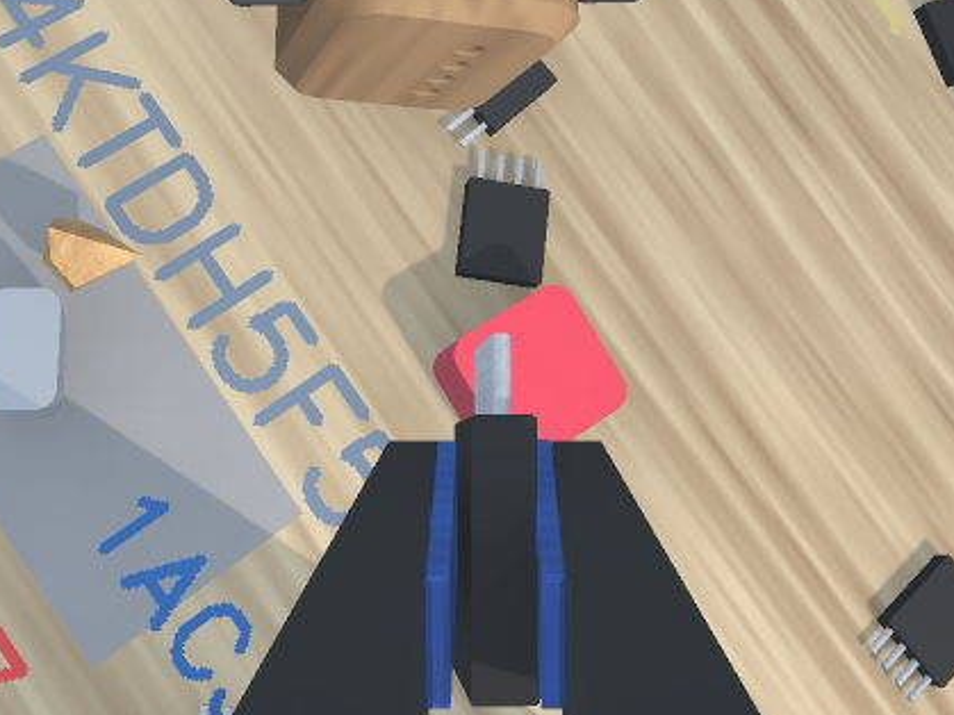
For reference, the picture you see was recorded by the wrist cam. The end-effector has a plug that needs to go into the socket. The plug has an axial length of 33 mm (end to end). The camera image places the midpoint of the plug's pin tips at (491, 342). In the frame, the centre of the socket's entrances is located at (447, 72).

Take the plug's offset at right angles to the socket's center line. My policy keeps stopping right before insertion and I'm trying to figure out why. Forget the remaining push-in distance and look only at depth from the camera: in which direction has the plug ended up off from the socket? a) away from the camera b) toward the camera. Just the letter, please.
b
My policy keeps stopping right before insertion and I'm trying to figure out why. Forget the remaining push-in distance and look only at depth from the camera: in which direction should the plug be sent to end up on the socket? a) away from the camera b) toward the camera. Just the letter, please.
a
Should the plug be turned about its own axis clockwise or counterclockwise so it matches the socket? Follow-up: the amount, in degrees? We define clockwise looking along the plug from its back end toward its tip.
Clockwise, 14°
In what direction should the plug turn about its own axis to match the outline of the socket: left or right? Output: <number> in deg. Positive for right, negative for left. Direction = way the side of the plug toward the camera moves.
14
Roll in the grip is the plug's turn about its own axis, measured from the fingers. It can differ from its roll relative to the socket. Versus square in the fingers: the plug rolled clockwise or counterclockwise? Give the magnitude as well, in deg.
Clockwise, 6°
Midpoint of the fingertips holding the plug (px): (494, 495)
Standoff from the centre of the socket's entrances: 29.1 mm
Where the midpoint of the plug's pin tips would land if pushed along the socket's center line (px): (490, 67)
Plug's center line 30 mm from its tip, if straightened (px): (492, 656)
